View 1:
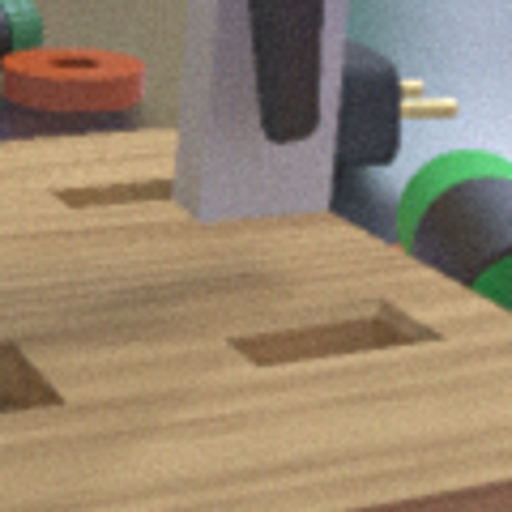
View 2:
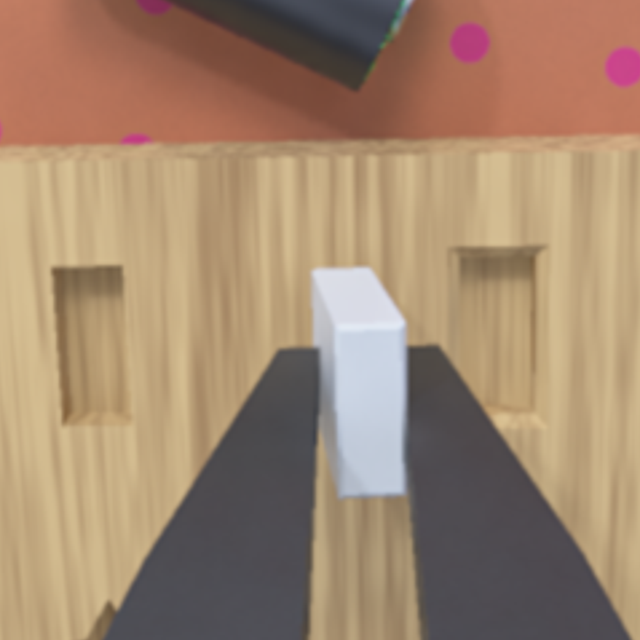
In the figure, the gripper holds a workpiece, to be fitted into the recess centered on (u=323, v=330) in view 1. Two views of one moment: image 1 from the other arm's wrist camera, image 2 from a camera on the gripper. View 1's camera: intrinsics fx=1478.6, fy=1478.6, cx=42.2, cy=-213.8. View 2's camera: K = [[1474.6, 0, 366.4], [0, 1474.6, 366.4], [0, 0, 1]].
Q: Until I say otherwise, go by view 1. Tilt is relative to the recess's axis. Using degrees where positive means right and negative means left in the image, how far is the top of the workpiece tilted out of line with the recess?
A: 3.3°
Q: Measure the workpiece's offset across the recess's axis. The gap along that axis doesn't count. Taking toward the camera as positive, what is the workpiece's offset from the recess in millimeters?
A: -20.2 mm
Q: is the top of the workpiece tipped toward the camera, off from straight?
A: yes
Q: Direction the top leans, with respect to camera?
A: Toward the camera.
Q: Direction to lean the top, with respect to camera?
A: Away from the camera.
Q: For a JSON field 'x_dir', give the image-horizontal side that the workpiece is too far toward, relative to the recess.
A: left
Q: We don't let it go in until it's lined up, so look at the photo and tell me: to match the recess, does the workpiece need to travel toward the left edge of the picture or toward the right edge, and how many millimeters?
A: Toward the right edge, 10.0 mm
